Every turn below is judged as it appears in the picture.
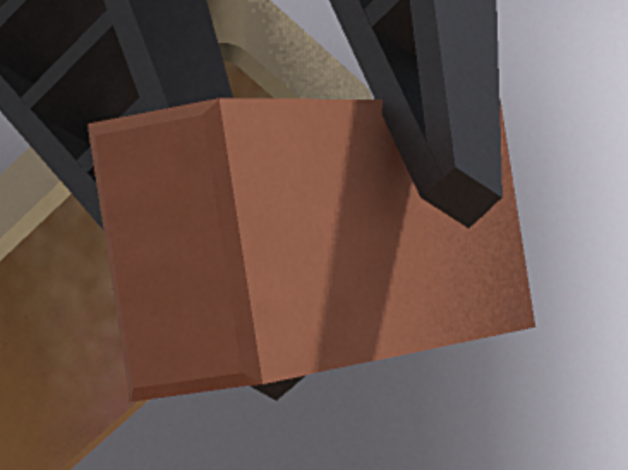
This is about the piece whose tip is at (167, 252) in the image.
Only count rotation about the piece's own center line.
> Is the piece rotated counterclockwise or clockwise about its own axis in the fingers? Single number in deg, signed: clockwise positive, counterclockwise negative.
31
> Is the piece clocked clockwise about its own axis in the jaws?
Yes
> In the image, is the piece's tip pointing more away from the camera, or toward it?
Toward
